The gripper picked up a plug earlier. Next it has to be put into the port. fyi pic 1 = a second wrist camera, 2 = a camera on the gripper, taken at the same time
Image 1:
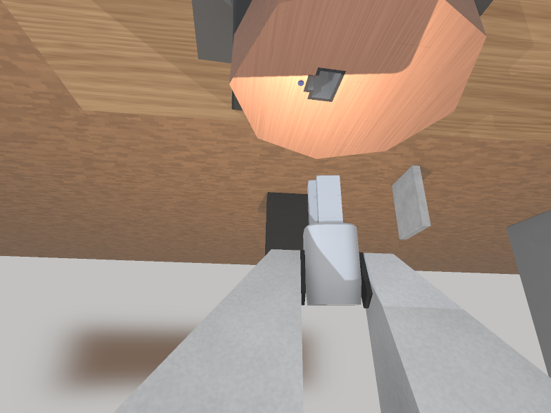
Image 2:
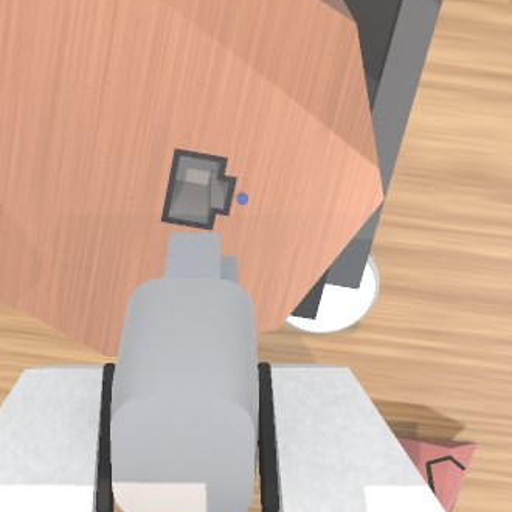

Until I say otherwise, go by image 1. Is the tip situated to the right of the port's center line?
no
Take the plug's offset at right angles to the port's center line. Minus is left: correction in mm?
2 mm
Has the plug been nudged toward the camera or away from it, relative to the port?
Away from it
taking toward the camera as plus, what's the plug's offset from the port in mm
-5 mm
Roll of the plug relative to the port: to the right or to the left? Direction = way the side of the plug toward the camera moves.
left
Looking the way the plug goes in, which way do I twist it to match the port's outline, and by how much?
Clockwise, 10.5°
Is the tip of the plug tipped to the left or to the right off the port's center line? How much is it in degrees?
0.4 degrees left
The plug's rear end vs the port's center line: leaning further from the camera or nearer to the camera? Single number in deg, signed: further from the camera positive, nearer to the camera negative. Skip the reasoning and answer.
3.1
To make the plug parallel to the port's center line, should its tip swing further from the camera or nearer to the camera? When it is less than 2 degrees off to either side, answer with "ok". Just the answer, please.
further
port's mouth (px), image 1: (325, 85)
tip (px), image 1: (325, 182)
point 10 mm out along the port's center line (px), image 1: (326, 109)
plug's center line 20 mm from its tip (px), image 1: (329, 246)
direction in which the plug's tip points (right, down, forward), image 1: [0.00, -0.94, 0.33]
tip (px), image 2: (195, 271)
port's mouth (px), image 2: (193, 190)
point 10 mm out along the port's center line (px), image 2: (192, 218)
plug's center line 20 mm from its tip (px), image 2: (189, 360)
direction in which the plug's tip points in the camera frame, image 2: [0.04, -0.30, 0.95]
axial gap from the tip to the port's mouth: 34 mm
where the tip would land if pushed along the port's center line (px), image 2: (199, 163)
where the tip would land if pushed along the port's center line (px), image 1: (321, 96)
